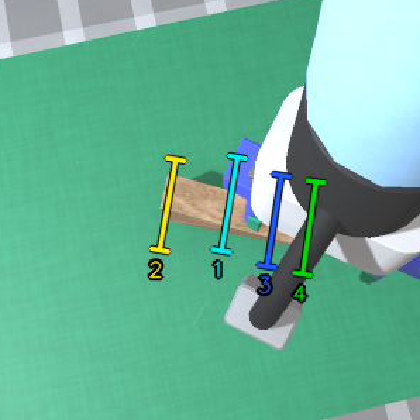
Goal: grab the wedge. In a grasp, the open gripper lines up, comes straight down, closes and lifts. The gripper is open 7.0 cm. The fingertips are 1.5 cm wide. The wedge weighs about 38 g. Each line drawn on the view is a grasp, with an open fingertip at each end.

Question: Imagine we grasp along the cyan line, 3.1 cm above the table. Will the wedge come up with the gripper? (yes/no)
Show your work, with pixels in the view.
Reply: Open fingertips: (221, 250) and (237, 157)
Way in: clear.
Between the pads: nothing. They close 0.3 cm short of it.
Answer: no
